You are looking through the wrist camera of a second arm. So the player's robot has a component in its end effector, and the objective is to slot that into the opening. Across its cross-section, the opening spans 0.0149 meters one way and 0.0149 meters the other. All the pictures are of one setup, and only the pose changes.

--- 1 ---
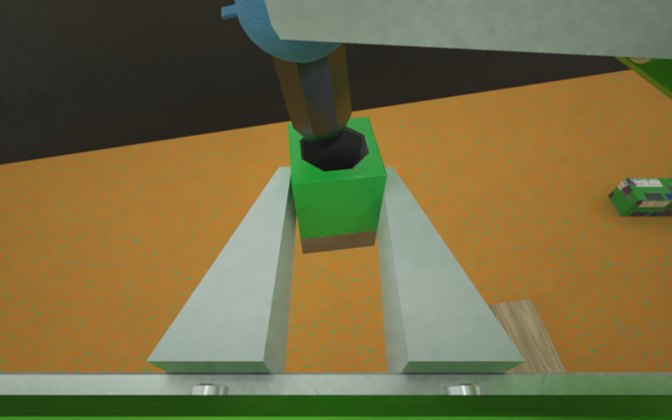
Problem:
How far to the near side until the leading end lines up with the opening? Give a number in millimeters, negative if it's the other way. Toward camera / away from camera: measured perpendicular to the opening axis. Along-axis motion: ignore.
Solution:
-0.3
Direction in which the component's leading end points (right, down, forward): [0.13, 0.60, 0.79]

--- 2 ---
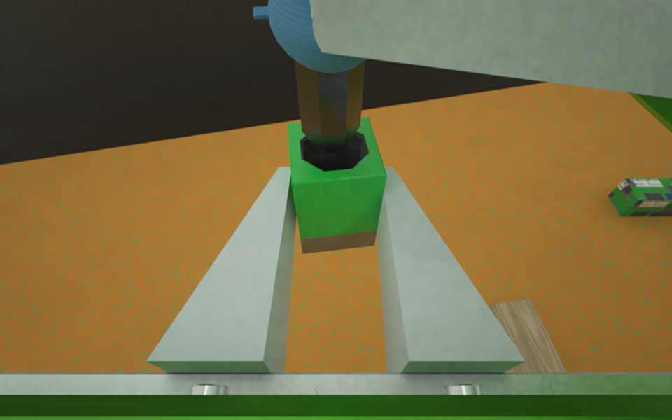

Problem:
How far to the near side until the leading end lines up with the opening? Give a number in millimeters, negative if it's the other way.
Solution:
0.0
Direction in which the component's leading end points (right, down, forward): [0.00, 0.61, 0.79]

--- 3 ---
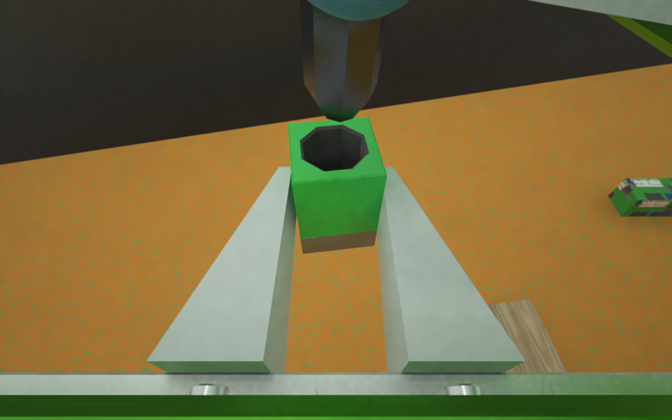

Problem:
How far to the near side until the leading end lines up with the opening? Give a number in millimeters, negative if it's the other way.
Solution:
-2.3
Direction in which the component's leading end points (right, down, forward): [-0.04, 0.52, 0.85]
